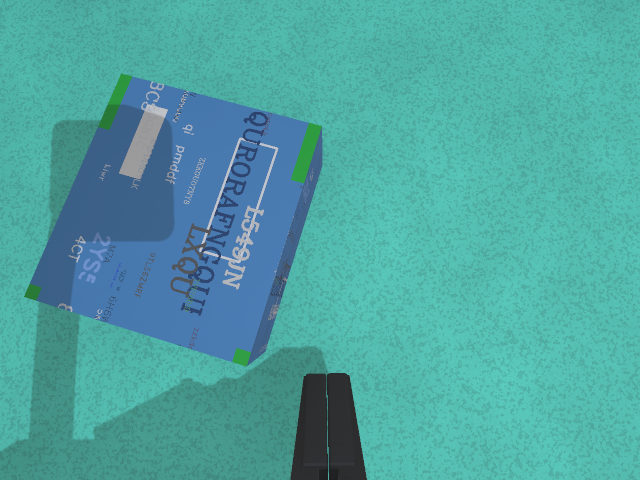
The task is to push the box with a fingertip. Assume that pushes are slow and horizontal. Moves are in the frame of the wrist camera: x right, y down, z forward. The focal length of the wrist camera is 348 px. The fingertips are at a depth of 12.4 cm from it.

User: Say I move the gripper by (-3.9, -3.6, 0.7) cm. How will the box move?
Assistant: It slides, and turns clockwise by about 15° (seen from above).

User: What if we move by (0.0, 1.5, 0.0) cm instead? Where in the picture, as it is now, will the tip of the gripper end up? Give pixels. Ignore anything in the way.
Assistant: (326, 429)

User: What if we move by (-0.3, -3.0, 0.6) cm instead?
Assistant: (319, 300)

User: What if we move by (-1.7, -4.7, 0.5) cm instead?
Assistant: (279, 257)
